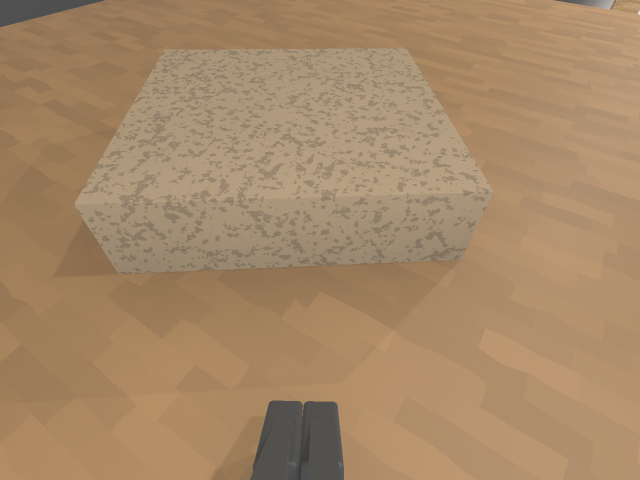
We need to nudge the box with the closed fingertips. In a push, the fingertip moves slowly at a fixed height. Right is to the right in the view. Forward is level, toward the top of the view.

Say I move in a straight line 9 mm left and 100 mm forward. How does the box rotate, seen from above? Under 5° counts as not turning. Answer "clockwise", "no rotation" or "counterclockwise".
no rotation
